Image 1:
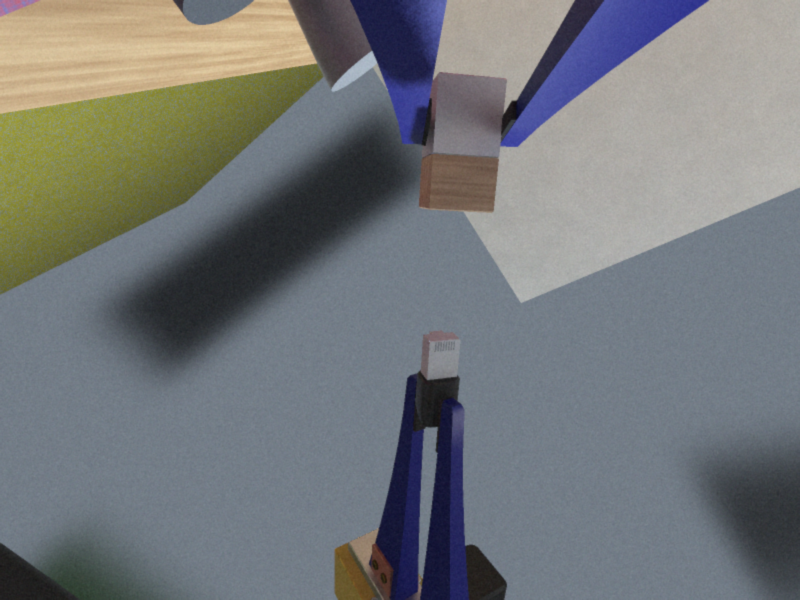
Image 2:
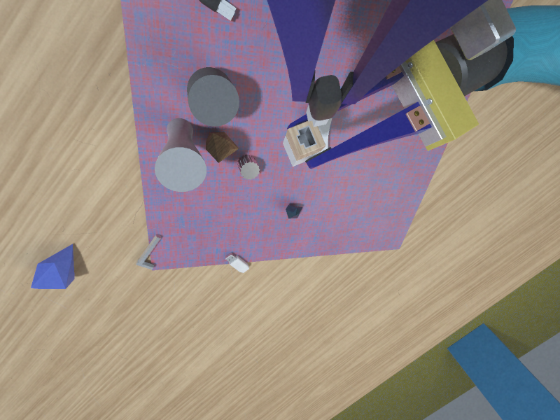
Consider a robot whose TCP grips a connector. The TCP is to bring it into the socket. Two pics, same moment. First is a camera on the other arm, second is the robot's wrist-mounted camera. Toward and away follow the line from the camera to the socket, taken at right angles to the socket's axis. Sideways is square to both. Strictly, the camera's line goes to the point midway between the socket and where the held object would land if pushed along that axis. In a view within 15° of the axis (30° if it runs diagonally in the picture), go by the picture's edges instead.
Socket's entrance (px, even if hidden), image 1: (453, 210)
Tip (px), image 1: (441, 336)
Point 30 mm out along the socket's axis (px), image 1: (446, 300)
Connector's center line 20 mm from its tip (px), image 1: (437, 386)
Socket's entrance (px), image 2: (307, 137)
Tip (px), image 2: (317, 114)
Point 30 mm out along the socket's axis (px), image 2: (316, 122)
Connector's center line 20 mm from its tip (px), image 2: (323, 101)
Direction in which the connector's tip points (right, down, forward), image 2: [-0.01, -0.01, 1.00]
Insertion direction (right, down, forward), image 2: [-0.08, 0.04, 1.00]
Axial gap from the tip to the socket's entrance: 43.8 mm
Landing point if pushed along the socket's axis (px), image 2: (303, 138)
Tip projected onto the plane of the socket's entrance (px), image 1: (451, 210)
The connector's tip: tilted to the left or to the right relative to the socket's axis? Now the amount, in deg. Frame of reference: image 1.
0.2 deg right
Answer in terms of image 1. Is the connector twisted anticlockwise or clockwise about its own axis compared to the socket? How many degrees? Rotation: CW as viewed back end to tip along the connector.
11.0 deg clockwise
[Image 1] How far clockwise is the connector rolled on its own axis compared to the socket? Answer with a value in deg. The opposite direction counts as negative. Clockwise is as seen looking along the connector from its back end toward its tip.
11.0
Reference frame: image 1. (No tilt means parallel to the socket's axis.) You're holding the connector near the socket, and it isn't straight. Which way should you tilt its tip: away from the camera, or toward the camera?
away
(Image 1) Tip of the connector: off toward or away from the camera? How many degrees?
Toward, 5.0°
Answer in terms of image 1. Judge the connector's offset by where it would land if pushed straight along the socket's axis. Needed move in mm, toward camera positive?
2.3 mm
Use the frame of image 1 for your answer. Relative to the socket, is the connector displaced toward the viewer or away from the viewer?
Away from the viewer
